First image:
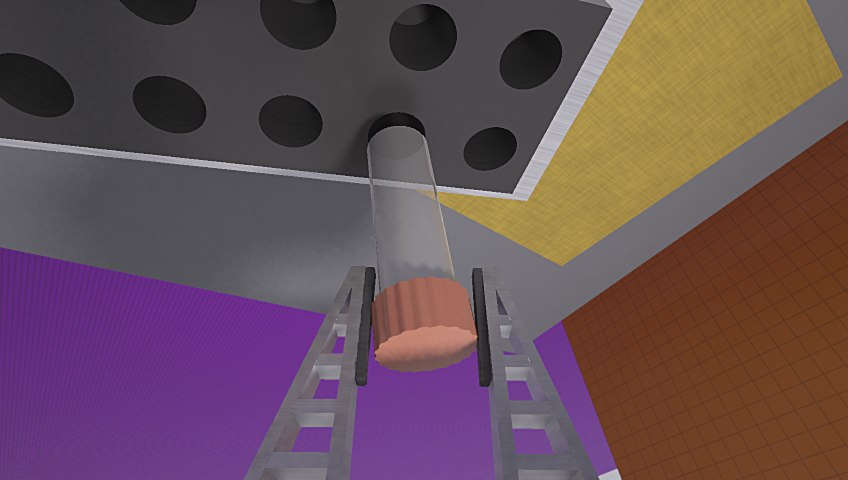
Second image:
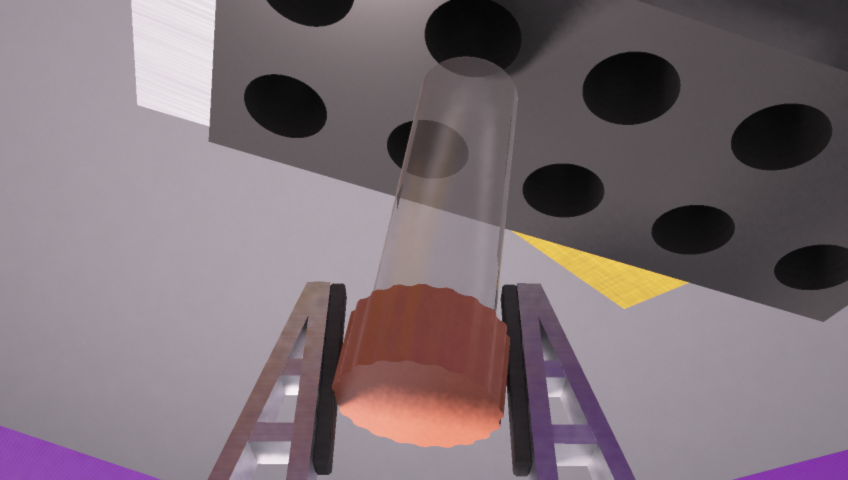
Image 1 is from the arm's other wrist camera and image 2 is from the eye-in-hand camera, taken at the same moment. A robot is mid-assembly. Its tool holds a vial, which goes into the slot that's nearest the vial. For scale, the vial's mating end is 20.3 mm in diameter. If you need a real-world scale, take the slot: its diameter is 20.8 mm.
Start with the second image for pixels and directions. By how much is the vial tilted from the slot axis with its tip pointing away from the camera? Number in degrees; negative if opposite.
3
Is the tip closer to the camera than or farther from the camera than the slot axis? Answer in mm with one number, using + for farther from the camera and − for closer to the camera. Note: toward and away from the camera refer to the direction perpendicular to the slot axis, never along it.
4.6
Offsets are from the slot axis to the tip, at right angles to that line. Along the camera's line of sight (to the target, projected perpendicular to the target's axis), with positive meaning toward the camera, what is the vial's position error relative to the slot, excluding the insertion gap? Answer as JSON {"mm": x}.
{"mm": -4.6}
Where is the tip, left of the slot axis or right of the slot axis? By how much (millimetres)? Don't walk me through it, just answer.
right, 1.3 mm
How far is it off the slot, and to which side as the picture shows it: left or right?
1.3 mm to the right
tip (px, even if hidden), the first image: [397, 148]
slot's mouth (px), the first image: [396, 137]
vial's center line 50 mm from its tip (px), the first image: [415, 272]
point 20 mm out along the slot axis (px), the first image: [402, 174]
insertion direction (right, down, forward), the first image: [-0.14, -0.75, 0.64]
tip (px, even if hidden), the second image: [469, 94]
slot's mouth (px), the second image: [472, 38]
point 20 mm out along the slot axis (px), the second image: [461, 102]
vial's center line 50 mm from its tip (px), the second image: [437, 284]
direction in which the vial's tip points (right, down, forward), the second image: [0.14, -0.75, 0.64]
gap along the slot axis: 12.3 mm
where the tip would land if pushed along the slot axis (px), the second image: [475, 56]
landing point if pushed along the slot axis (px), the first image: [393, 126]
